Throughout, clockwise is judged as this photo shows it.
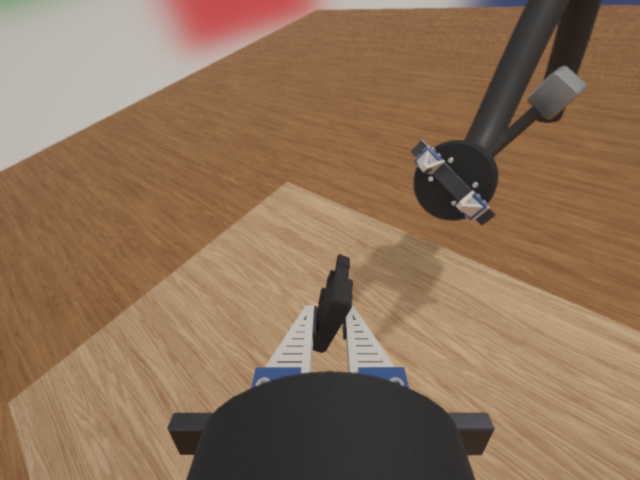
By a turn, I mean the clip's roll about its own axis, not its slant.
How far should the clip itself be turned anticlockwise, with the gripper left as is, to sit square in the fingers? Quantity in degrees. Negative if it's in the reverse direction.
21
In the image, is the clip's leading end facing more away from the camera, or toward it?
away
